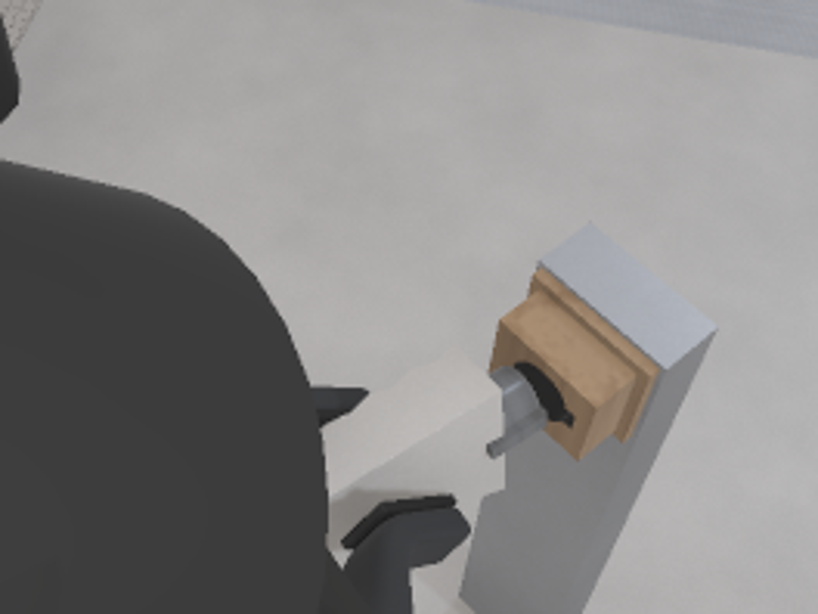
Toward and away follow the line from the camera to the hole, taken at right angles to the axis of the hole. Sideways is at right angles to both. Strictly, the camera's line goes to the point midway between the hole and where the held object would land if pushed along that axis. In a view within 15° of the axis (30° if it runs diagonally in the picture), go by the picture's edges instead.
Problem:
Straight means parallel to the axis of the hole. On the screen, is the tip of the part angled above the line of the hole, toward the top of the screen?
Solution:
No
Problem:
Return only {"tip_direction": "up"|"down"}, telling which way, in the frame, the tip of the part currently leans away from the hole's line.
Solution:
{"tip_direction": "down"}
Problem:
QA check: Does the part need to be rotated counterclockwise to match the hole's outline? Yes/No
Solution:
No
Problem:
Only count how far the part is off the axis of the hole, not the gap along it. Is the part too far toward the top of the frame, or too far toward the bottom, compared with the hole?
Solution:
Too far toward the top
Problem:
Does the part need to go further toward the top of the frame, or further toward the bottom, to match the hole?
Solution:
Further toward the bottom
